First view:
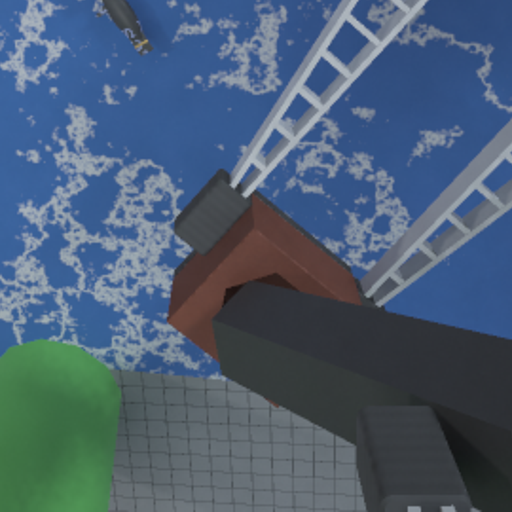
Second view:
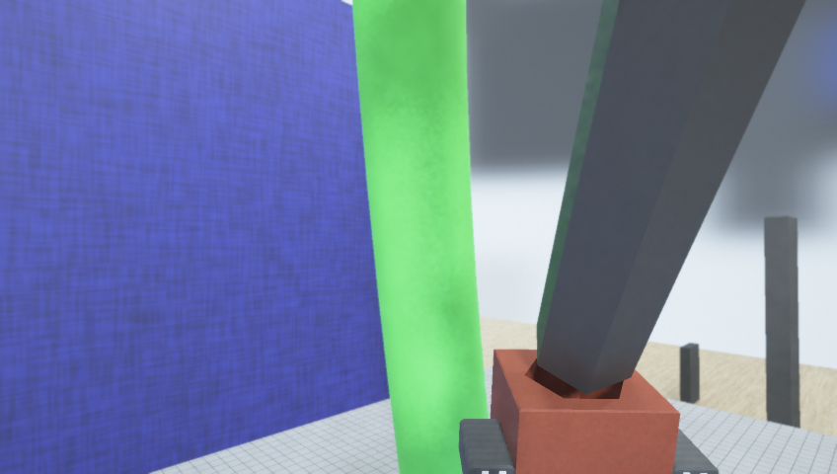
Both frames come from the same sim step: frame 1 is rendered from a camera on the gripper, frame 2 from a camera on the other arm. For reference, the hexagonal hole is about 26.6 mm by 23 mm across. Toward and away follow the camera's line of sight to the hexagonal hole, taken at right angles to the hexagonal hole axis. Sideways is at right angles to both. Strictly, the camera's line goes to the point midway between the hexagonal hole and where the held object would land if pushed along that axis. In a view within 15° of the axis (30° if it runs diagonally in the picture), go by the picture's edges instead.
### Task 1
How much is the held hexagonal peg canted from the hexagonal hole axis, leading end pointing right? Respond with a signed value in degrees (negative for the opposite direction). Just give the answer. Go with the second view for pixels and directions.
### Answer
-7
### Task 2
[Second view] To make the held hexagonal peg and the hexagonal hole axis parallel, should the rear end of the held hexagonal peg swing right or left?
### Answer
left
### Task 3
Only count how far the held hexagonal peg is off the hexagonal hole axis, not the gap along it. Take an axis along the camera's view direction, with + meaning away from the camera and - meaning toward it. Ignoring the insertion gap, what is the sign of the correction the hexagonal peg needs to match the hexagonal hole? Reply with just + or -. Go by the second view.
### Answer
-
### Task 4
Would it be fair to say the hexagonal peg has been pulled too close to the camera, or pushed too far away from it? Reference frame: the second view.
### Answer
pushed
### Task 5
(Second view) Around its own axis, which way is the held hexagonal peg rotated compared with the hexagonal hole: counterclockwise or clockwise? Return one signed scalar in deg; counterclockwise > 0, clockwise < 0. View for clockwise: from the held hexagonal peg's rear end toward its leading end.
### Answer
18
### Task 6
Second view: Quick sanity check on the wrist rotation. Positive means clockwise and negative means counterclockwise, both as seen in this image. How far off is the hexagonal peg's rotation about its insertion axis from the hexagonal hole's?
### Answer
-18°
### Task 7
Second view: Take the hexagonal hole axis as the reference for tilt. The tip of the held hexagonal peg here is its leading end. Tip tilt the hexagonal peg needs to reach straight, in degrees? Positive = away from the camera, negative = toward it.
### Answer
-29°
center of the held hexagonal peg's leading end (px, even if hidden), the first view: (258, 334)
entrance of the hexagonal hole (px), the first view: (266, 320)
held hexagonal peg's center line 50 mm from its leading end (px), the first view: (362, 371)
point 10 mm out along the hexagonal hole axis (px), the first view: (267, 342)
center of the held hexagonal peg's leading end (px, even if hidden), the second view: (580, 351)
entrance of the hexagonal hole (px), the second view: (574, 375)
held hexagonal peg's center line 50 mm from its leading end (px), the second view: (630, 195)
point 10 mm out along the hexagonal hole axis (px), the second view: (577, 339)
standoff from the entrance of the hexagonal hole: 6.4 mm
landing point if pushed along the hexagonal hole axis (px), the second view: (578, 373)
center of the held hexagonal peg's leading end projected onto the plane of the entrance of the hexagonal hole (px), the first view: (257, 320)
